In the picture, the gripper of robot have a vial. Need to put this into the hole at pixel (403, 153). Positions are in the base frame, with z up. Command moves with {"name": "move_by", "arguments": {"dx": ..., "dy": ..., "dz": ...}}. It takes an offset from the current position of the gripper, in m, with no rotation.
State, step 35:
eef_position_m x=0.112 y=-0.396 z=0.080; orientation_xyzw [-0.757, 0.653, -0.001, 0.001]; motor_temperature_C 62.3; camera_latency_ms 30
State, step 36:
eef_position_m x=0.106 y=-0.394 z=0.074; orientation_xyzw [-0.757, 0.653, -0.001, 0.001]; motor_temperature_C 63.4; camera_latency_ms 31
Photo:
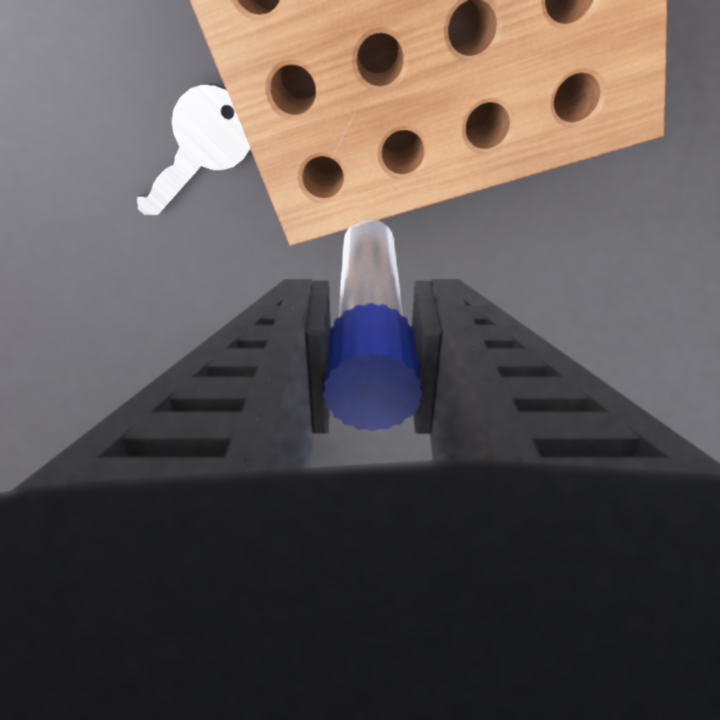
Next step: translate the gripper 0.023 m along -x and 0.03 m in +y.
{"name": "move_by", "arguments": {"dx": -0.023, "dy": 0.030, "dz": 0.000}}
